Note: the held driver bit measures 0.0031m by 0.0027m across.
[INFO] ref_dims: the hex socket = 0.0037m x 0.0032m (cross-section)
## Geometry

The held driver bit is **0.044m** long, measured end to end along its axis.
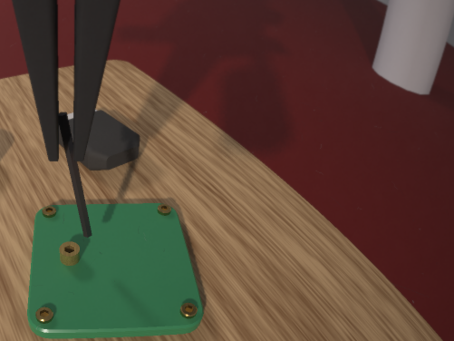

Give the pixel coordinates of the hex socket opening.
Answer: (69,248)

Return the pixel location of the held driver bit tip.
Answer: (87,234)

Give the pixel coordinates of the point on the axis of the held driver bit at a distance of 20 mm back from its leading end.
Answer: (77,185)

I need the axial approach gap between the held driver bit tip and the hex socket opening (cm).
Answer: 0.4

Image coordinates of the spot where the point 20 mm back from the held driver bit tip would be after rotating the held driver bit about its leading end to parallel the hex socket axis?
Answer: (88,186)

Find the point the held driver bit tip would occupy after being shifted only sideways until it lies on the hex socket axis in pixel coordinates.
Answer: (69,239)

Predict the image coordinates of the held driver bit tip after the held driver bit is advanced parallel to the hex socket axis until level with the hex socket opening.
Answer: (87,244)

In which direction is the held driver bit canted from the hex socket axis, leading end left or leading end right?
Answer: Right

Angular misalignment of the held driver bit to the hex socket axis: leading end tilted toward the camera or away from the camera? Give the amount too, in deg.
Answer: 3° toward

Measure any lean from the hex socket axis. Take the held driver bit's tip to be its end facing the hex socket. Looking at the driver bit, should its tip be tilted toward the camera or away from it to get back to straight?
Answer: away

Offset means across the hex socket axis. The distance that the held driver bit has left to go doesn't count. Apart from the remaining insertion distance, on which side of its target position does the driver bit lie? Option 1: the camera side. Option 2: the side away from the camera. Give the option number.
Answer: 2

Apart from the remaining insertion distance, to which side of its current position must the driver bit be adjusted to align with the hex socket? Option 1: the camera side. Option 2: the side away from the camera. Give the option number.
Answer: 1

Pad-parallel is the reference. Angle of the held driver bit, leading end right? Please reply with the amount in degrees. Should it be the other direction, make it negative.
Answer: 11

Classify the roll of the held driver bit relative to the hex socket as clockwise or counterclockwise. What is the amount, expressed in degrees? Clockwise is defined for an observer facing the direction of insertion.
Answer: Hard to tell from this view: probably between 26° clockwise and 9° counterclockwise. A closer look or another angle would help.

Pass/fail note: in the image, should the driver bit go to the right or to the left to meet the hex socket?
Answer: To the left

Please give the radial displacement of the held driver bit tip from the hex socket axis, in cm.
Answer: 0.6
